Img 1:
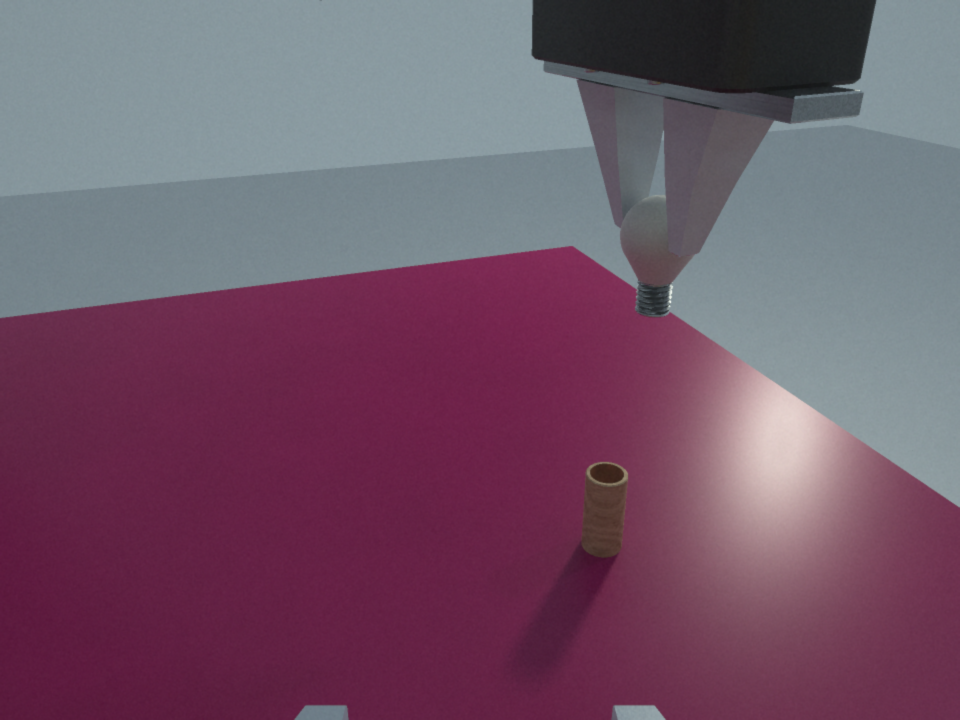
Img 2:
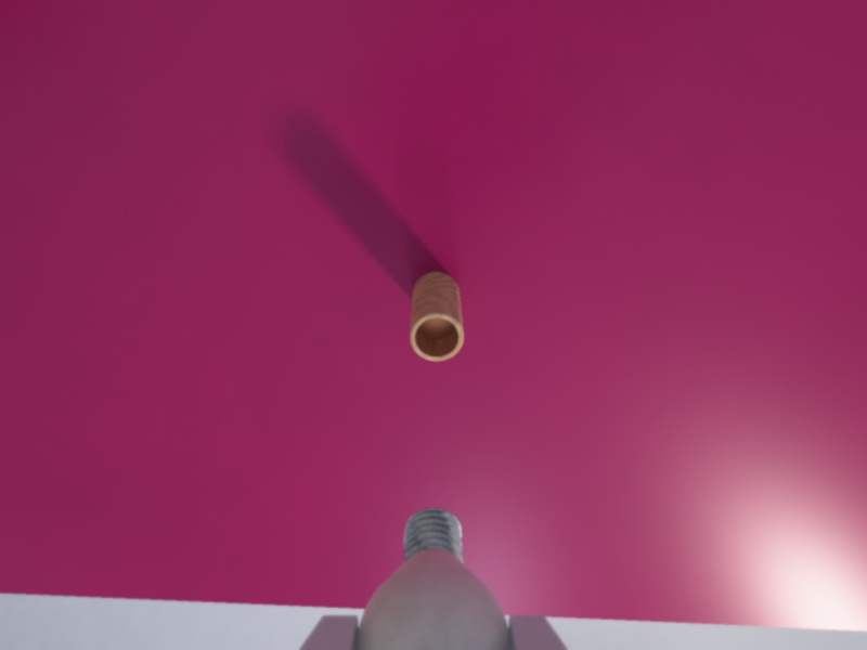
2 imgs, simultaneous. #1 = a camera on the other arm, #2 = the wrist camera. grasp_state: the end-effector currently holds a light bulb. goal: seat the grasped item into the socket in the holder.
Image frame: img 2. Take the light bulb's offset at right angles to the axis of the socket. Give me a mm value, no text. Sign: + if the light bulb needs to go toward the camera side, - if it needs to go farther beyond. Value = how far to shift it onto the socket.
12.4

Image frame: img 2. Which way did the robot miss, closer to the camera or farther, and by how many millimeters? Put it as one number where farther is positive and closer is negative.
+12.4 mm
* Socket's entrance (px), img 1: (606, 473)
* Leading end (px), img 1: (652, 311)
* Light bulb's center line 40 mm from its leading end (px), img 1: (663, 196)
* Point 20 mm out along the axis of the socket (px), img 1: (610, 428)
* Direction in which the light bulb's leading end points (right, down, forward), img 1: [0.01, 0.90, 0.45]
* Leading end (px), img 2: (432, 527)
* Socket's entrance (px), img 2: (436, 337)
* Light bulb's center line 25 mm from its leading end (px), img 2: (433, 631)
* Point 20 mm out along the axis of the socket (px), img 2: (437, 371)
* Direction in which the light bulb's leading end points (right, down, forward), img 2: [-0.01, -0.43, 0.90]
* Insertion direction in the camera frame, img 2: [0.00, -0.42, 0.91]
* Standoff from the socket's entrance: 0.0648 m
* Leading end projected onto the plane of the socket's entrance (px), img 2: (432, 374)
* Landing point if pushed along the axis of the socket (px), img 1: (636, 467)
